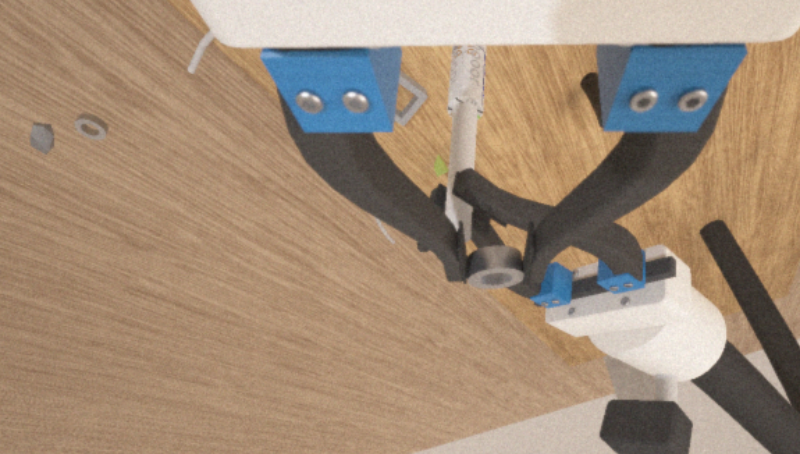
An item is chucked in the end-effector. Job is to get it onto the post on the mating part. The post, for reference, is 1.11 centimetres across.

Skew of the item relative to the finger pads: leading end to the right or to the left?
left
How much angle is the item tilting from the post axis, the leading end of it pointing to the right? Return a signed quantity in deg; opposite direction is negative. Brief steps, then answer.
Leading end at [494, 257]
10 mm back along its center line: [496, 280]
If it were straight, that would be at [493, 280]
The difference has a component of 3.0 px to the right
At about 2.56 px/mm, that's 3.0 / 2.56 = 1.2 mm
Its rear end leans asin(1.2 / 10) = 7° that way, so its leading end points to the left
So: -7
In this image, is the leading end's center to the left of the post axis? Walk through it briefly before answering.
Leading end at [494, 257], post at [457, 237]
Gap along the axis ≈ 9.0 mm
Pushed straight on, it lands at [494, 236]
Its miss has a component of 37.7 px to the right
Scale that way ≈ 2.46 px/mm
Offset = 37.7 / 2.46 = 15.3 mm
So: no
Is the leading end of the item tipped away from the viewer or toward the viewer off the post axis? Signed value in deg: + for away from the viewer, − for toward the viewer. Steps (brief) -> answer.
If it were straight, the item would be seen about 67° from end-on
It's seen about 66° from end-on
Its rear end leans 67 - 66 = 1° toward the viewer, so its leading end points away from the viewer
So: 1
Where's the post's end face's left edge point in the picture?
[443, 236]
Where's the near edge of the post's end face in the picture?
[456, 231]
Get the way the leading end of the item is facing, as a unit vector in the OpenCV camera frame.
[-0.07, -0.95, 0.30]
